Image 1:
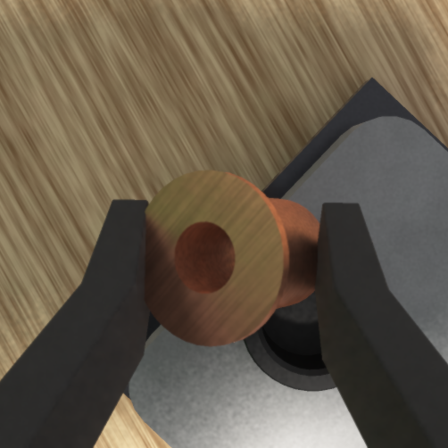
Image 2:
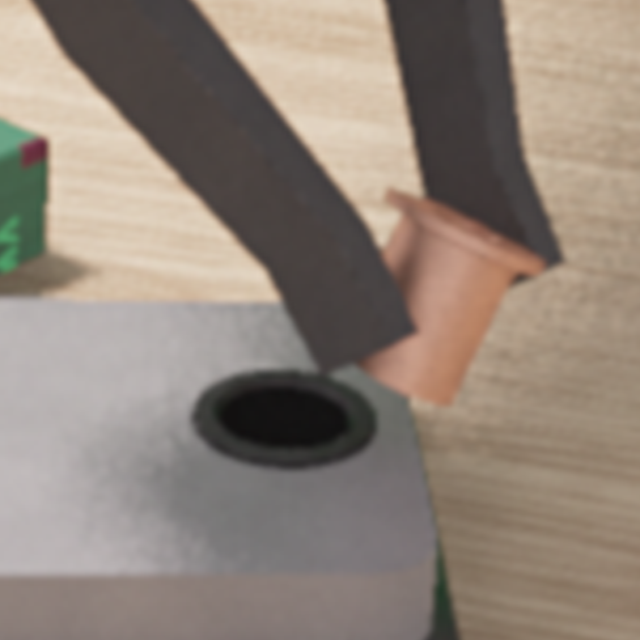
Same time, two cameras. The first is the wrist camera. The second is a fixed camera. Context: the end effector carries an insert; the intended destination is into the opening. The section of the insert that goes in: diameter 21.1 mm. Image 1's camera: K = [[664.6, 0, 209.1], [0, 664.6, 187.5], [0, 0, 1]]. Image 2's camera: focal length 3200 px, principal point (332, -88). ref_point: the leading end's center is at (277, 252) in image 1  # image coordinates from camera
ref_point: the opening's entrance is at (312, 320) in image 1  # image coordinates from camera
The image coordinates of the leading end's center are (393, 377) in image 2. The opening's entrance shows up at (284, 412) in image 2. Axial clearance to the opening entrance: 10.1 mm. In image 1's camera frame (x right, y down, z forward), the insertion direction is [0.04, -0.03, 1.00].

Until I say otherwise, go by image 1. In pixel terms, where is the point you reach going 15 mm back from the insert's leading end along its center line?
(241, 254)
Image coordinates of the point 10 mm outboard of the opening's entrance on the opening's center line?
(318, 332)
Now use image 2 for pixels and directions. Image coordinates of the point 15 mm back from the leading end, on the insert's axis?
(433, 294)
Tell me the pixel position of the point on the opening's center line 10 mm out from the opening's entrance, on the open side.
(287, 359)
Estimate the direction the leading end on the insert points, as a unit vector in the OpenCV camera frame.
[-0.43, 0.90, 0.01]
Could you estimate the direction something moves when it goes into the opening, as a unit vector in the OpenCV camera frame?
[-0.05, 0.93, 0.36]
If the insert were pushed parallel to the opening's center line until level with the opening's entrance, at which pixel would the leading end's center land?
(389, 431)
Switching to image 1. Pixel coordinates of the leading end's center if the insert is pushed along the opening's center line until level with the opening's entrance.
(274, 246)
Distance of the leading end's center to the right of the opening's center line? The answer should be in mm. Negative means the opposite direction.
-8
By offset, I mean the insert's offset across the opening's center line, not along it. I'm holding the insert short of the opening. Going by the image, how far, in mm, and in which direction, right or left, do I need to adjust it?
8 mm, right
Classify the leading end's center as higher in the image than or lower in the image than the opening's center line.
higher
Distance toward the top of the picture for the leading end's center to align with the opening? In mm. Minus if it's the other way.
-16
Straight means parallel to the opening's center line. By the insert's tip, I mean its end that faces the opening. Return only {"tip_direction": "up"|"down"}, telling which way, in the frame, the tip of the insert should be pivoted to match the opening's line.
{"tip_direction": "up"}
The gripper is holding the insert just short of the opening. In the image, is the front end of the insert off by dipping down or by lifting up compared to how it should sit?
down
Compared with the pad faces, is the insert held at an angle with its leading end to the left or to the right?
right
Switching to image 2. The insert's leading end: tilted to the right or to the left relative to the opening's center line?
left
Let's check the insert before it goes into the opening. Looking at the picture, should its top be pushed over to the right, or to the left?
Left
